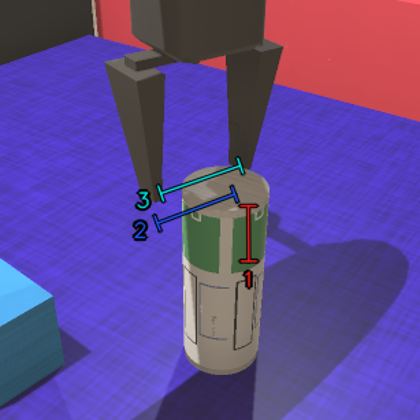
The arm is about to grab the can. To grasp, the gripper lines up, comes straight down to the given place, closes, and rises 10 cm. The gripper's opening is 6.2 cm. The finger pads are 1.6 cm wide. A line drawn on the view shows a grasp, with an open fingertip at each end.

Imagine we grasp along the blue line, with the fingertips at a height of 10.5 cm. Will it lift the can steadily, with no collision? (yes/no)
no
